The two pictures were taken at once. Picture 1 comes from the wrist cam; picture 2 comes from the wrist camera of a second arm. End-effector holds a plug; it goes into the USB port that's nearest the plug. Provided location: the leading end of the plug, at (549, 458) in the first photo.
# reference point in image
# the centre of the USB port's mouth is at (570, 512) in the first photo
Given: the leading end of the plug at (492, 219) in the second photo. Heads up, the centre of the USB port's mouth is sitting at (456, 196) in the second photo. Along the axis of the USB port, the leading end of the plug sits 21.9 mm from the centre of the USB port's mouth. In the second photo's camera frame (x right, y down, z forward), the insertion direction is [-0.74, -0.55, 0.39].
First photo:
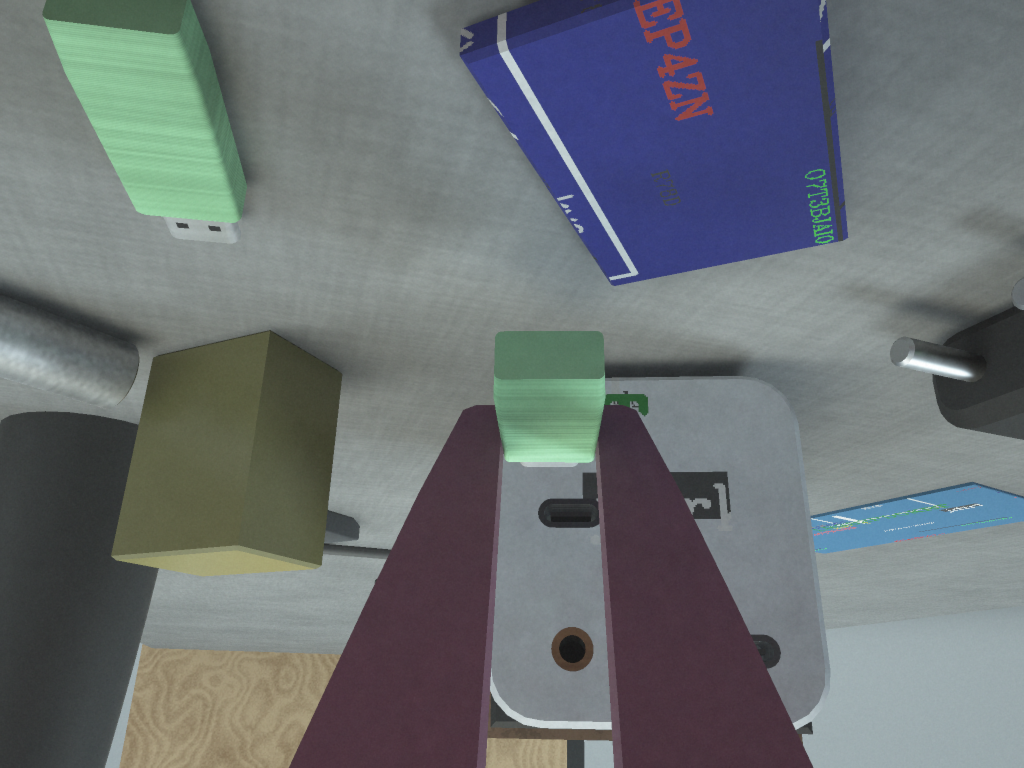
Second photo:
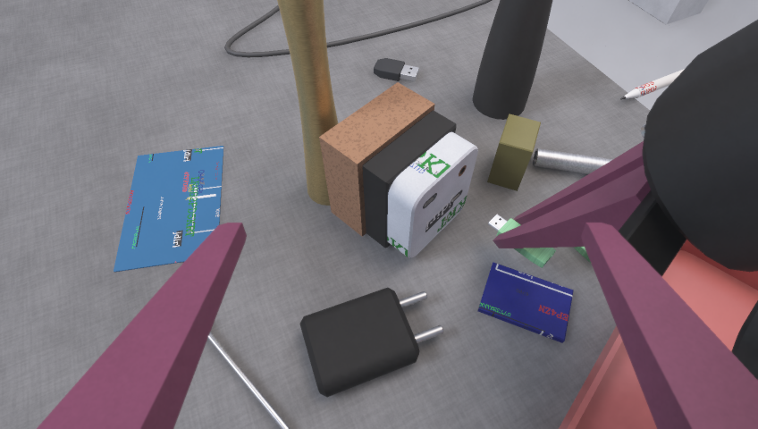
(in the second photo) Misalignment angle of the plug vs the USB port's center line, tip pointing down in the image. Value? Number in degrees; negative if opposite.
-2

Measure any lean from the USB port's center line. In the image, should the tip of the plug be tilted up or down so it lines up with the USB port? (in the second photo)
down

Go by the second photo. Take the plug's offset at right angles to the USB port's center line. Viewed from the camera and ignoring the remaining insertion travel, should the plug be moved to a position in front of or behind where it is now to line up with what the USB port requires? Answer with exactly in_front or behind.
in_front

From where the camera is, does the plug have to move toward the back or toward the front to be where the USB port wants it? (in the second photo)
front

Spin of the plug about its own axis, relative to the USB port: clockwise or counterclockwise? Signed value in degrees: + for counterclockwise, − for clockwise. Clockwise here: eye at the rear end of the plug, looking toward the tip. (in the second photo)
0

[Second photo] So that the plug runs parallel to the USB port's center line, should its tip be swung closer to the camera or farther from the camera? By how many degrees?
closer, 1 degree

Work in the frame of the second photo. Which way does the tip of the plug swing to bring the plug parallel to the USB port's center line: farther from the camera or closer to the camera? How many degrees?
closer, 1 degree
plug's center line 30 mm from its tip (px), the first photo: (549, 372)
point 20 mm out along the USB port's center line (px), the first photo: (569, 480)
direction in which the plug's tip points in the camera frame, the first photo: [0.04, 0.38, 0.92]
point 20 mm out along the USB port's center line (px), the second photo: (487, 217)
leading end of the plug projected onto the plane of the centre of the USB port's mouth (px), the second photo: (458, 196)
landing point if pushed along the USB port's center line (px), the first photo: (553, 497)
